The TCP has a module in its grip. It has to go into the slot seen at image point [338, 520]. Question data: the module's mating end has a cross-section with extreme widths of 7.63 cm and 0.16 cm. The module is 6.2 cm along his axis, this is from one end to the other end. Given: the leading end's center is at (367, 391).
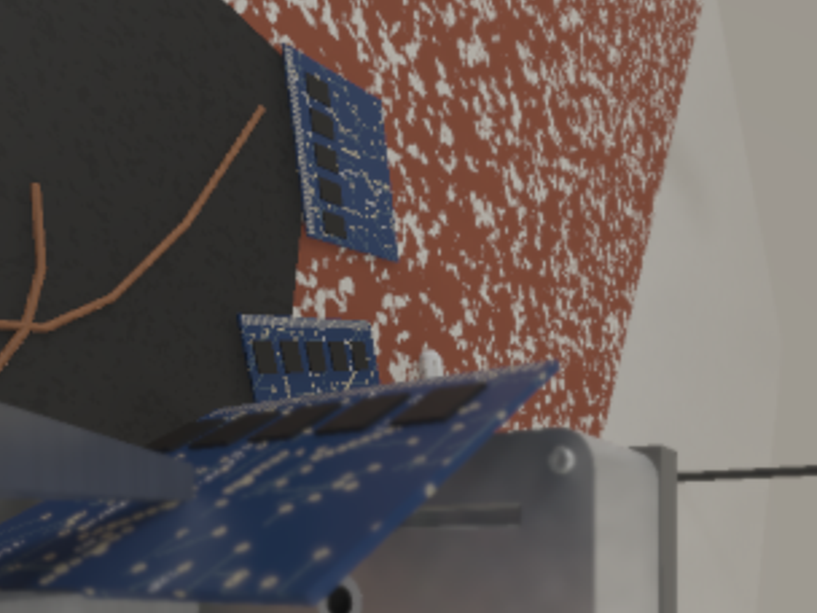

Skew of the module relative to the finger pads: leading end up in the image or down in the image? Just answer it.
Up
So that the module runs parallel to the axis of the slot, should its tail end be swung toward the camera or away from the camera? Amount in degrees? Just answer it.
8 degrees away
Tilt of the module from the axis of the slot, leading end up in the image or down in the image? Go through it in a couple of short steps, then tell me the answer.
Leading end at (367, 391)
50 mm back along its center line: (139, 538)
If it were straight, that would be at (65, 306)
The difference has a component of 218.9 px down in the image
At about 8.41 px/mm, that's 218.9 / 8.41 = 26.0 mm
Its tail end leans asin(26.0 / 50) = 31° that way, so its leading end points up in the image
Answer: Up
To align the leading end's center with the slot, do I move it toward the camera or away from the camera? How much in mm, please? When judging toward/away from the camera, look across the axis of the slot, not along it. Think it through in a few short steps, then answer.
Leading end at (367, 391), slot at (338, 520)
Gap along the axis ≈ 2.5 mm
Pushed straight in, it lands at (376, 393)
Its miss has a component of 21.6 px toward the camera
Scale that way ≈ 4.1 px/mm
Offset = 21.6 / 4.1 = 5.3 mm
Answer: 5.3 mm away
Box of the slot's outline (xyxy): [203, 506, 515, 530]
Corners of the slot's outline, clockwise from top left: (203, 516), (515, 506), (515, 524), (203, 530)
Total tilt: 32 degrees
